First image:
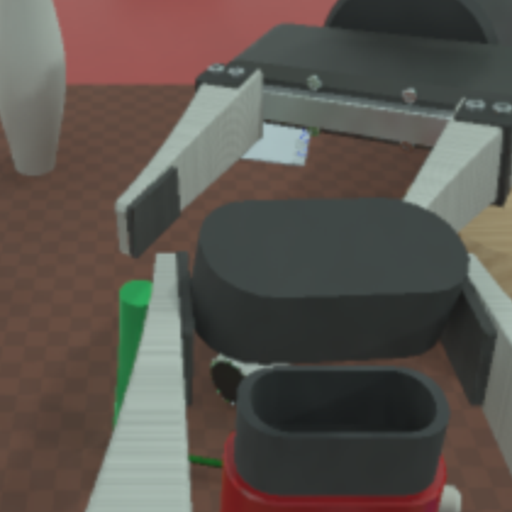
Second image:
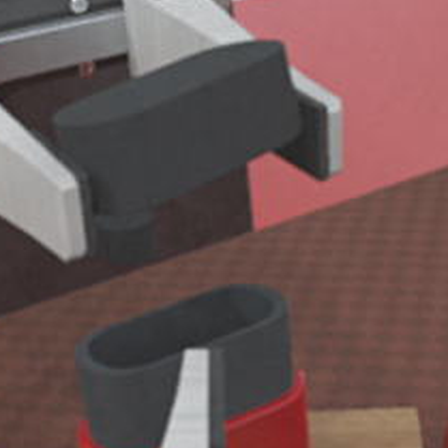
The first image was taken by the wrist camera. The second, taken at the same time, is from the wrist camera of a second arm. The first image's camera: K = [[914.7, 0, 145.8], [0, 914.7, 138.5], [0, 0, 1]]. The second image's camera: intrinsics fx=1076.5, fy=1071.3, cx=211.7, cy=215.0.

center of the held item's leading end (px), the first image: (314, 311)
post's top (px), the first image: (342, 400)
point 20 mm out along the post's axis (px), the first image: (352, 331)
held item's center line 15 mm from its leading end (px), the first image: (331, 256)
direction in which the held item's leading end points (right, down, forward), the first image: [-0.10, 0.80, 0.59]
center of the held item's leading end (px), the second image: (193, 164)
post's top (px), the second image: (183, 326)
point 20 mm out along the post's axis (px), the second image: (171, 238)
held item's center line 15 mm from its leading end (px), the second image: (175, 95)
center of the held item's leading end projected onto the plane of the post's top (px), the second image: (209, 299)
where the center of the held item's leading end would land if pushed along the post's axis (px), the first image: (301, 422)
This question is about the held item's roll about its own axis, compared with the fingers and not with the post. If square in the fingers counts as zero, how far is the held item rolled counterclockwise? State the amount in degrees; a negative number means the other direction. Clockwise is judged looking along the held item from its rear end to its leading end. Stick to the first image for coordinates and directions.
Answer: +8
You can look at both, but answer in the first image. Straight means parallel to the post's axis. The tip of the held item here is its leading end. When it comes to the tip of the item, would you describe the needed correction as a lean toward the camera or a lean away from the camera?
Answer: Toward
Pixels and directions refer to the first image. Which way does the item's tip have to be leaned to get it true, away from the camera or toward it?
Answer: Toward
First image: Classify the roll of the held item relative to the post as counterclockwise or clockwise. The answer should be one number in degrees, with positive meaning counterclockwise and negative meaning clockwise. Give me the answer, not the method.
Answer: +9
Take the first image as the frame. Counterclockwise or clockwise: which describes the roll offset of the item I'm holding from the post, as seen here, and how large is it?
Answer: Counterclockwise, 9°.
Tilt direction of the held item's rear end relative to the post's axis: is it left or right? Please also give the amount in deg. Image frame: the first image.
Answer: right, 7°
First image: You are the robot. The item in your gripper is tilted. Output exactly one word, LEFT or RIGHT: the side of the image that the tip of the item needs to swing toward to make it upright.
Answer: RIGHT
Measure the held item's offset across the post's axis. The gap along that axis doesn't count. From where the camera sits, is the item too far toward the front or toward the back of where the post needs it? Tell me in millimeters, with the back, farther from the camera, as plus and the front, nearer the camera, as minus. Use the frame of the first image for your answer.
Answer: -9 mm
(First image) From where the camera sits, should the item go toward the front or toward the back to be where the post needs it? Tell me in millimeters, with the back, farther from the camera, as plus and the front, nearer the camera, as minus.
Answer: +9 mm
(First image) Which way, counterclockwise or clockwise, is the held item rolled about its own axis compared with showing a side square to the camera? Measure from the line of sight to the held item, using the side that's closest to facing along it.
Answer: counterclockwise
